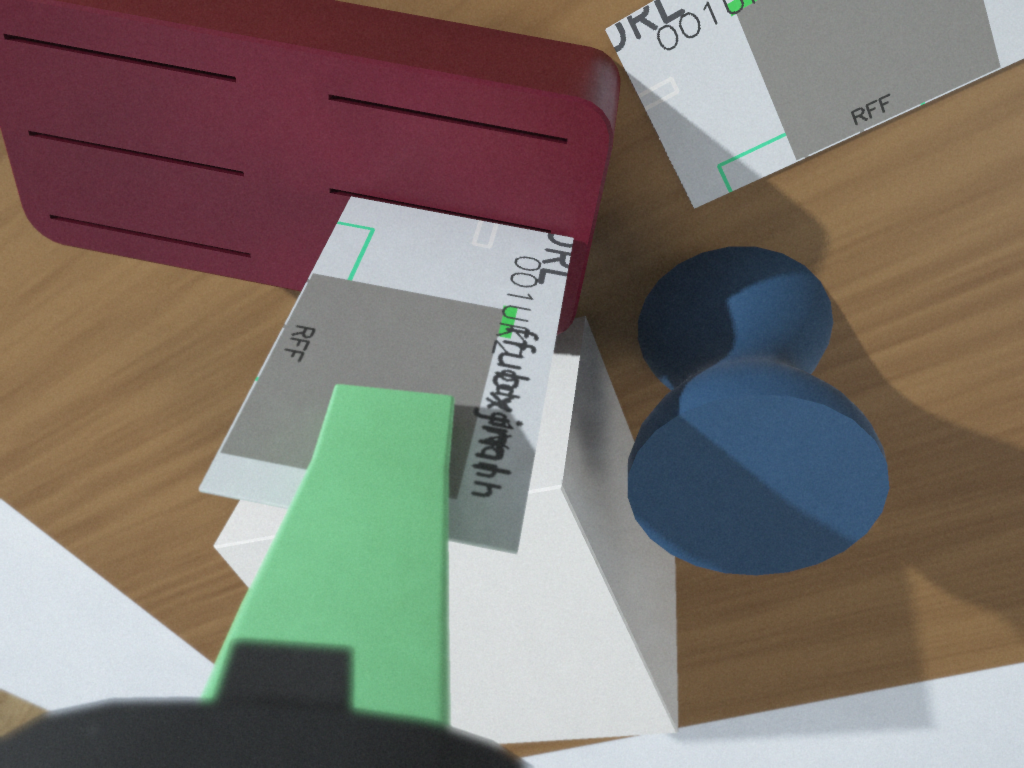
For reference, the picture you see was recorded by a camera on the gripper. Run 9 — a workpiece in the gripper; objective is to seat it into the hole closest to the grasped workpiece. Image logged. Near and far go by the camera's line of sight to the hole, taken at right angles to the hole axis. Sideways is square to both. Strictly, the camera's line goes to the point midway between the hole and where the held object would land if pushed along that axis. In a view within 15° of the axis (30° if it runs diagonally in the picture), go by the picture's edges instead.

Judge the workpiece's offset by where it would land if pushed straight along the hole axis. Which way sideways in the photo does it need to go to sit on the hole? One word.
left
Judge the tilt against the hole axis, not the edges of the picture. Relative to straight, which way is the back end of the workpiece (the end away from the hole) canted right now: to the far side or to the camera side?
Far side
